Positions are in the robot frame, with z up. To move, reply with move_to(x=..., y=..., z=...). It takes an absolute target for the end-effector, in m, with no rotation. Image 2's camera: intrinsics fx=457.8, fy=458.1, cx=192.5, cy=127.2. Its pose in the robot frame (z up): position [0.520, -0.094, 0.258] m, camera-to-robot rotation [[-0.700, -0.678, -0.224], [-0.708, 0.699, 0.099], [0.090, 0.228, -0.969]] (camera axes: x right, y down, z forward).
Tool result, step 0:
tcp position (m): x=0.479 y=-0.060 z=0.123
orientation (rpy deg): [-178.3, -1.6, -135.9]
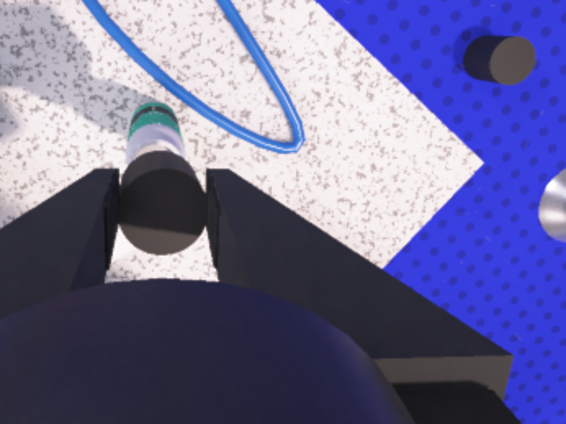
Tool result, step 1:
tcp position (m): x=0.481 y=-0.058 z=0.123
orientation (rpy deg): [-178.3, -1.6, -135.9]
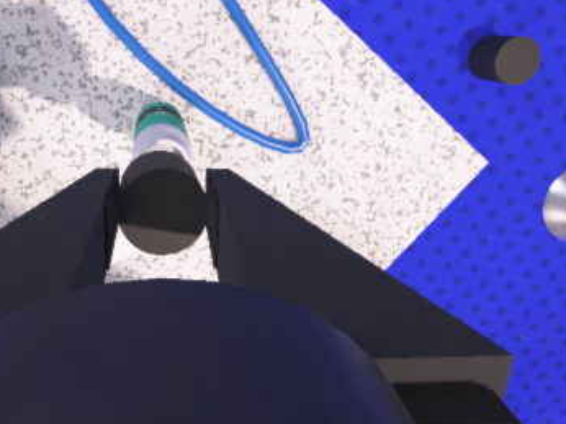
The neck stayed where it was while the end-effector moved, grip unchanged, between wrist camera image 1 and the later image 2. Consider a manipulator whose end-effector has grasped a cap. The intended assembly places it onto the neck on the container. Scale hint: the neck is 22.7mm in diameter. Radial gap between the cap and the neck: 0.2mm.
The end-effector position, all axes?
x=0.481 y=-0.058 z=0.123
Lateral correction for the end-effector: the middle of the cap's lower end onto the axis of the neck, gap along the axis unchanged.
move_to(x=0.478, y=-0.058, z=0.123)
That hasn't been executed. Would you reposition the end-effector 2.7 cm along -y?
move_to(x=0.481, y=-0.085, z=0.123)
